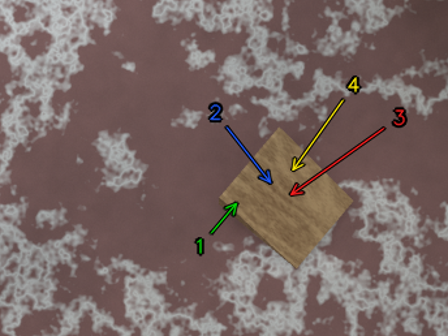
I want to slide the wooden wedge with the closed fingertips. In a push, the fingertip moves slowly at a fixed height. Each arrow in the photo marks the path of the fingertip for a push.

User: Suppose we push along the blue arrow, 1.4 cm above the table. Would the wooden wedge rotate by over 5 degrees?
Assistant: No
